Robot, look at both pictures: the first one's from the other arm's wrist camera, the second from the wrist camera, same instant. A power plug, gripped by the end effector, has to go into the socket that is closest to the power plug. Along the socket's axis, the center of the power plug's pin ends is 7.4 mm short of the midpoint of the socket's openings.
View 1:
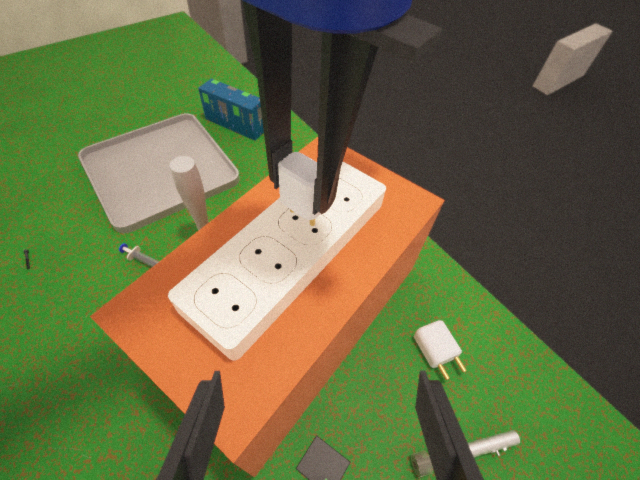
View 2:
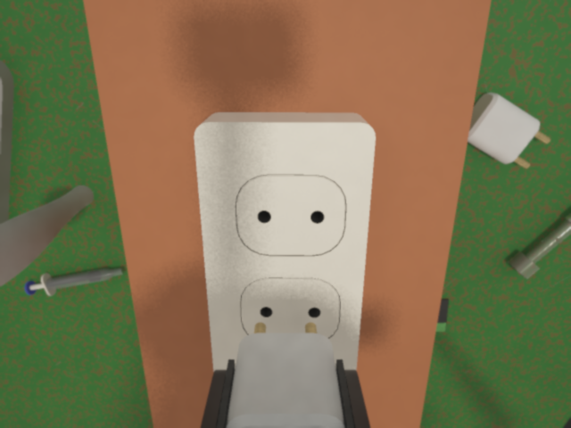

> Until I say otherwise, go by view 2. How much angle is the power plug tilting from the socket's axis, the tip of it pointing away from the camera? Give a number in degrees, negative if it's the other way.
0

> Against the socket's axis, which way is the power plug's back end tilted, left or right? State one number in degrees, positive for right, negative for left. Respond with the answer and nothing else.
1

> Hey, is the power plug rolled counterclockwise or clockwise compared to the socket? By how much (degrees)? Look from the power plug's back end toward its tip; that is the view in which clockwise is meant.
0°

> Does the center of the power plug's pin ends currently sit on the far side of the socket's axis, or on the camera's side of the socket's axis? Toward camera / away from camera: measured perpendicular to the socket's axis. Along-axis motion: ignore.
far side

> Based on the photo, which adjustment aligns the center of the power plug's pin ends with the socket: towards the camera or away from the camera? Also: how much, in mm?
towards, 1 mm

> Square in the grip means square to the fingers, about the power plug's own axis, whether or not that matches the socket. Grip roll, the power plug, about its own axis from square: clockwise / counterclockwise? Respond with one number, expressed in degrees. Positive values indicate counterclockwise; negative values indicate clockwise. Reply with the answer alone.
0
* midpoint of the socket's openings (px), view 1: (305,224)
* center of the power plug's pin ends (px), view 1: (302,217)
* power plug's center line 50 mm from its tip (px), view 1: (303,168)
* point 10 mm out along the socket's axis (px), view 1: (305,215)
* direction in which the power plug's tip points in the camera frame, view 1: [-0.05, 0.57, 0.82]
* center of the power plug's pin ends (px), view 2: (285,326)
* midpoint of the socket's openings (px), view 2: (290,312)
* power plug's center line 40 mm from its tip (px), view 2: (285,413)
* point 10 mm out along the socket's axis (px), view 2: (290,328)
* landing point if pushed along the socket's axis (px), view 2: (285,314)
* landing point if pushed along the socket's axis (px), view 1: (302,223)

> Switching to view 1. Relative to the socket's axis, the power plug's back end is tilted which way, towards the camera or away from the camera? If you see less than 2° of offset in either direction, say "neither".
neither
